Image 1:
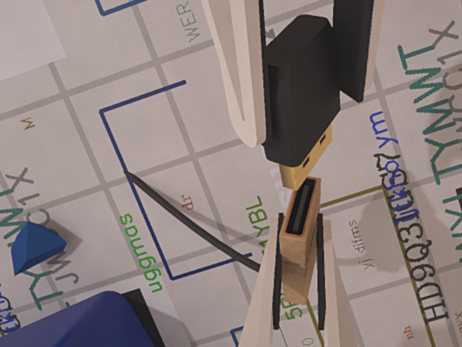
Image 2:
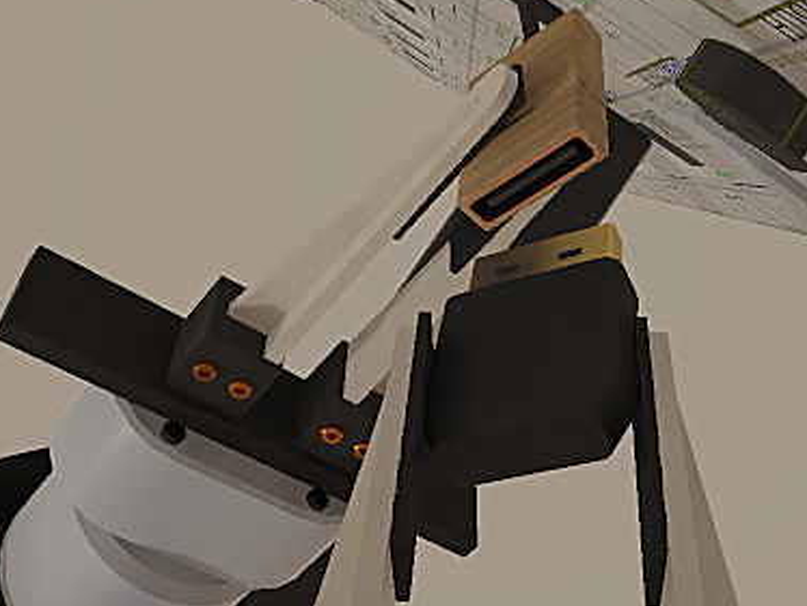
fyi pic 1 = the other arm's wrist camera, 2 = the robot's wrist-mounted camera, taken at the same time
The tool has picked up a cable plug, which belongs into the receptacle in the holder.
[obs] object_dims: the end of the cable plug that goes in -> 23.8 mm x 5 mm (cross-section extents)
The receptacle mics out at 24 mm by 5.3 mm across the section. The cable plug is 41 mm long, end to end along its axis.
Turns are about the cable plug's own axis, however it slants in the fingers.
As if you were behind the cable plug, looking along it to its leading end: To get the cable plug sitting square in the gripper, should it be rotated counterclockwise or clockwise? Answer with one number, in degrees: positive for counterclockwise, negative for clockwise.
-23
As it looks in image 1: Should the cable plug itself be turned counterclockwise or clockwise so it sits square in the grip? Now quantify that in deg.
clockwise, 23°
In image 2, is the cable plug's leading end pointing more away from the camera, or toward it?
away
